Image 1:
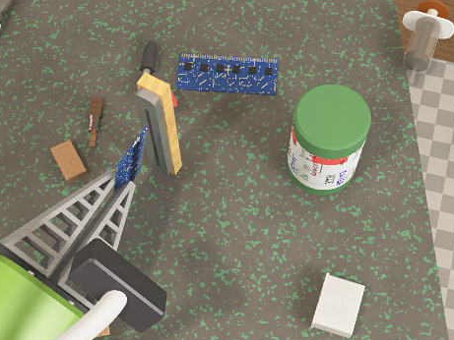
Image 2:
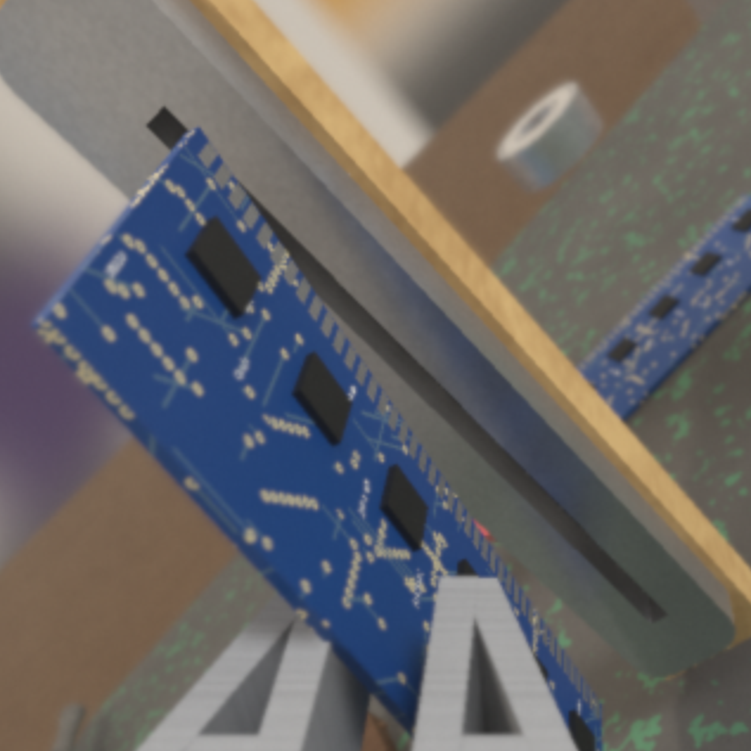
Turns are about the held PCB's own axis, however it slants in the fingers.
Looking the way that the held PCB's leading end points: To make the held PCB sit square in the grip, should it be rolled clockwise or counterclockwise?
Clockwise
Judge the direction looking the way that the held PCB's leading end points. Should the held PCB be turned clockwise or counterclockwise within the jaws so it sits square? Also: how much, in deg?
Clockwise, 26°
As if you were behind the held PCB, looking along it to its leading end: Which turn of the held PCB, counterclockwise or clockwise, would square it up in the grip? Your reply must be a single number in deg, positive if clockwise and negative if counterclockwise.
+26
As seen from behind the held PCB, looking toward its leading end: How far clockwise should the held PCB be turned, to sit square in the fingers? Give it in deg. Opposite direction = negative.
+26
